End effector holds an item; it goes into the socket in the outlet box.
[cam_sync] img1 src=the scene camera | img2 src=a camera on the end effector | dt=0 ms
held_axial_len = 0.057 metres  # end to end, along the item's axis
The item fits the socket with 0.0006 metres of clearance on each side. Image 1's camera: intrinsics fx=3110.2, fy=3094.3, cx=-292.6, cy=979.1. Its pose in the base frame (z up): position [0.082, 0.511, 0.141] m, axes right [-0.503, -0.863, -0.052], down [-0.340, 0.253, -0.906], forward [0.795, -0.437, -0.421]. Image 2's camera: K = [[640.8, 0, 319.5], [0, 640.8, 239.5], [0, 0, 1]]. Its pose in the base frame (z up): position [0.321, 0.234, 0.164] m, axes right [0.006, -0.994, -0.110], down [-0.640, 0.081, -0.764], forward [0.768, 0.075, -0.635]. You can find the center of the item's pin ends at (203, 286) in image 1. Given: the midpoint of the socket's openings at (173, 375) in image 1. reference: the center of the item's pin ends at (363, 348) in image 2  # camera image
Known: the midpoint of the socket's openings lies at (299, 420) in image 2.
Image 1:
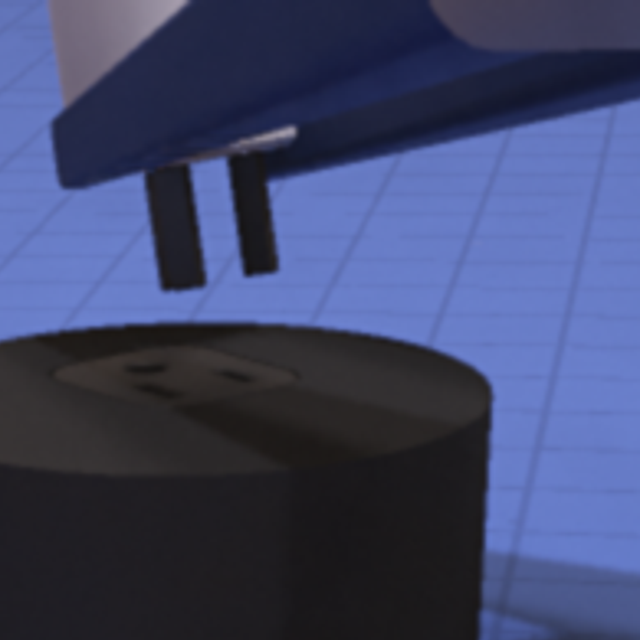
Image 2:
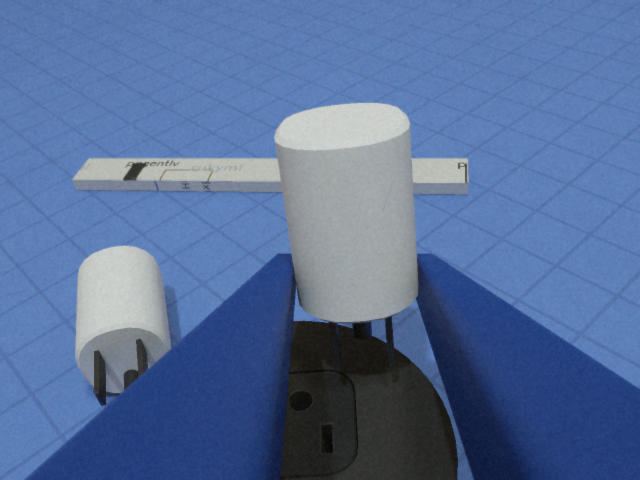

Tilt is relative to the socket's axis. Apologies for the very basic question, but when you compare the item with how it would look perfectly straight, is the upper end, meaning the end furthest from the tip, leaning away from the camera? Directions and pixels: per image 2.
Yes
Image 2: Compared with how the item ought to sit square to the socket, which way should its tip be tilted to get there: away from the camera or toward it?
Away from the camera
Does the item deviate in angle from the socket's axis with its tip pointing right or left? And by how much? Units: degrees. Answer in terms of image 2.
Left, 1°
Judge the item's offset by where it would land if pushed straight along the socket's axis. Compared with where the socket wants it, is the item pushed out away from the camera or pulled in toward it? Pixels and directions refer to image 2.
Pushed out
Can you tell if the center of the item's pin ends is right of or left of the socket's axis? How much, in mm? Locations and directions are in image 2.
Right, 17.9 mm
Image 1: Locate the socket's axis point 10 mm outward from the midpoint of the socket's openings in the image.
(174, 301)
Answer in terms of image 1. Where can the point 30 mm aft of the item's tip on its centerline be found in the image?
(170, 67)
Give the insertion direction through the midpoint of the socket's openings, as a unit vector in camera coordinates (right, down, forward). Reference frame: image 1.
[0.05, 0.91, 0.42]
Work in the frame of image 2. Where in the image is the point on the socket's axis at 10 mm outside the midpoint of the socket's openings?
(294, 394)
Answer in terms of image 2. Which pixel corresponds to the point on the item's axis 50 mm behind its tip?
(344, 153)
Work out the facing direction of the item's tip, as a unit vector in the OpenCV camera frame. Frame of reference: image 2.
[0.11, 0.90, 0.43]
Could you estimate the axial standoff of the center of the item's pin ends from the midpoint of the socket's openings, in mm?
7.2 mm
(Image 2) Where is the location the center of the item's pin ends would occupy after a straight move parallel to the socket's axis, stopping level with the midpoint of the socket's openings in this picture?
(365, 367)
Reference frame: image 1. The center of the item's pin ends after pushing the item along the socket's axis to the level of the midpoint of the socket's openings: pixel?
(202, 337)
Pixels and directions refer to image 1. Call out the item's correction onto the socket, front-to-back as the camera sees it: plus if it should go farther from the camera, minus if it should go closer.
-21.4 mm
